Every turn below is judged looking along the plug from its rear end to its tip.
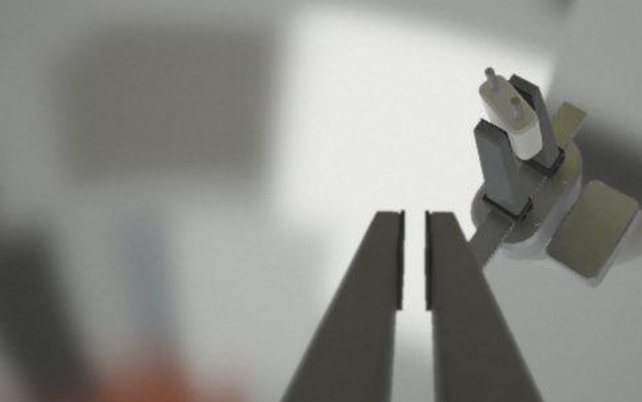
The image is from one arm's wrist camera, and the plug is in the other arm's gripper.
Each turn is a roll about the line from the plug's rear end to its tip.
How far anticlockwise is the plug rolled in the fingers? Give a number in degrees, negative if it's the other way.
21
